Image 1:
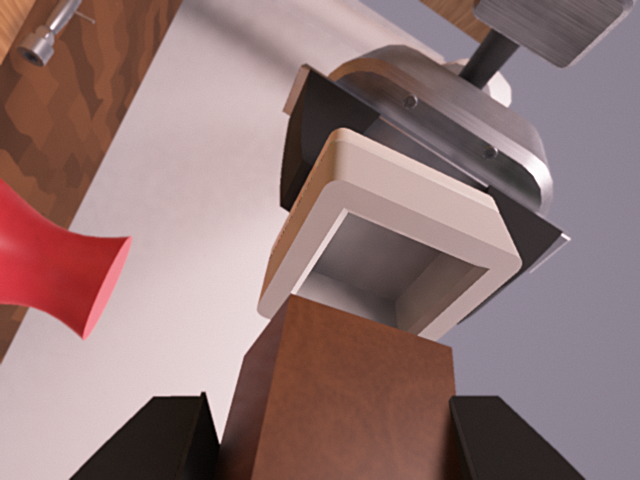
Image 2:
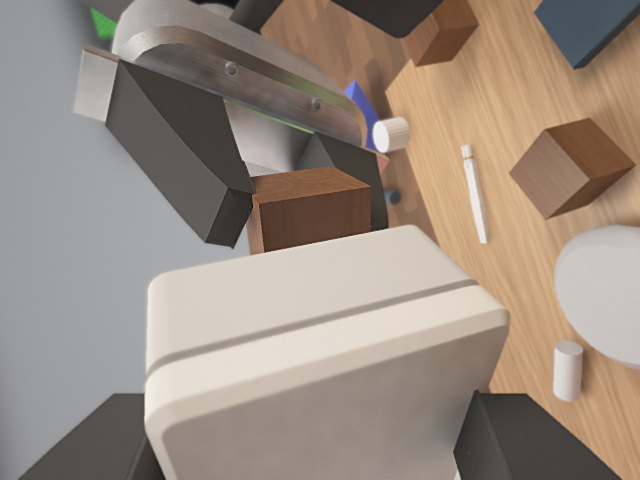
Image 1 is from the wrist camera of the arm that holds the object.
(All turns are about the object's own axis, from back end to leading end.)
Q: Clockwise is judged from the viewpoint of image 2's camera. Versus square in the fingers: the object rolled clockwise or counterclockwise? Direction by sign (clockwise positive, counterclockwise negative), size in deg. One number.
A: -24
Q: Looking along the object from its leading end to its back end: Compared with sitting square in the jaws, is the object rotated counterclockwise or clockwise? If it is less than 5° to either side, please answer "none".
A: counterclockwise
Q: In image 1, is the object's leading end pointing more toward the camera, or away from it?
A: away
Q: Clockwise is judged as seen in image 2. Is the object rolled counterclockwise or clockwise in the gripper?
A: counterclockwise
